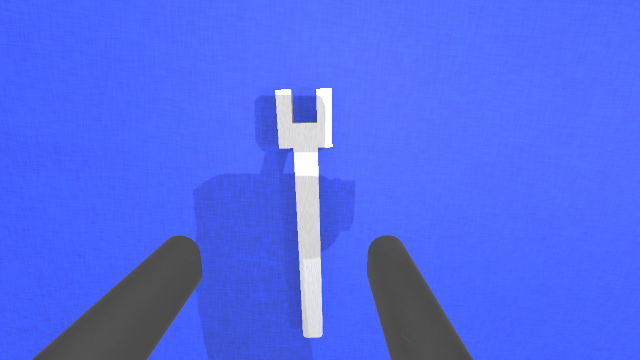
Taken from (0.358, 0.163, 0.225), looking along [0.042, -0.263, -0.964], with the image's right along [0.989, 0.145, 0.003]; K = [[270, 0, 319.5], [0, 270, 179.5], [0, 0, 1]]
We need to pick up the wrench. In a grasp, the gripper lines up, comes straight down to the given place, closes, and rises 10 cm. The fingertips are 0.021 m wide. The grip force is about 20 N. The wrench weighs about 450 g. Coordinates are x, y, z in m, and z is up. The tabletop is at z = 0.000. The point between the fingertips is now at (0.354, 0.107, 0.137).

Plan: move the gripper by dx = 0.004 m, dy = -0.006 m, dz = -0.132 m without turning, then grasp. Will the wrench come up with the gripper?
Yes
